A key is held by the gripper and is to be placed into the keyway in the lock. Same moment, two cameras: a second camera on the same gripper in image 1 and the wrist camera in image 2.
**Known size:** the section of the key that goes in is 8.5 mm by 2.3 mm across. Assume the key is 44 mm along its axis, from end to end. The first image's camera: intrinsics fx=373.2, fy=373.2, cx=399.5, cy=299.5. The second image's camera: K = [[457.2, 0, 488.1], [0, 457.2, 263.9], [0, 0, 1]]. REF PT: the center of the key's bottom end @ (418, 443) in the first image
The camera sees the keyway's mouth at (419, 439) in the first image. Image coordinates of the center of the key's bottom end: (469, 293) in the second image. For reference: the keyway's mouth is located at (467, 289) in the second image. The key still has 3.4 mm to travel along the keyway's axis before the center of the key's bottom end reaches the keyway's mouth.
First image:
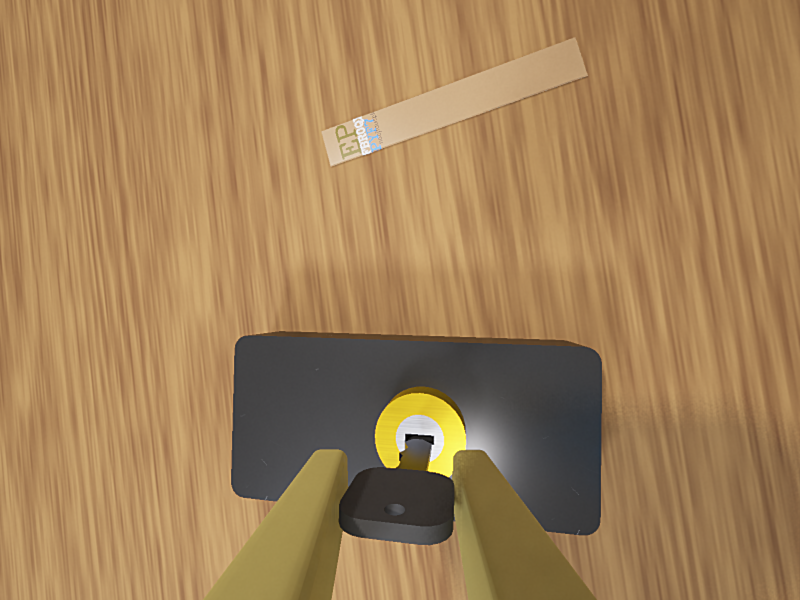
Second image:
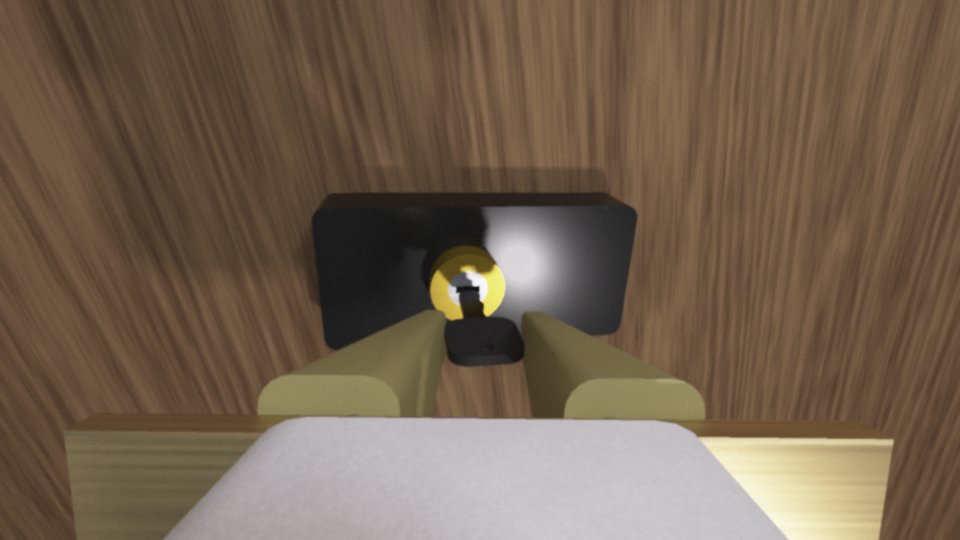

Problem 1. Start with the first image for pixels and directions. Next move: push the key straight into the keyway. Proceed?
Yes. It's lined up and straight, so slide it straight in.
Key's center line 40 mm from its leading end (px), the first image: (393, 519)
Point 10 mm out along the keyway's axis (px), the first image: (415, 451)
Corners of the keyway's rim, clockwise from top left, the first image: (404, 433), (434, 435), (434, 444), (404, 442)
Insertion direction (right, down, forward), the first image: [0.16, 0.02, 0.99]
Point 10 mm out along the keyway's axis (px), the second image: (471, 301)
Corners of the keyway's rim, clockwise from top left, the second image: (455, 286), (480, 285), (479, 292), (455, 293)
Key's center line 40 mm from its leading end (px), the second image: (487, 352)
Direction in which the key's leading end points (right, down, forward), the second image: [-0.17, -0.36, 0.92]
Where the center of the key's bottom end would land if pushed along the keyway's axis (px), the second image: (468, 289)
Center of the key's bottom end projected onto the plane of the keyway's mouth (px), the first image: (419, 439)
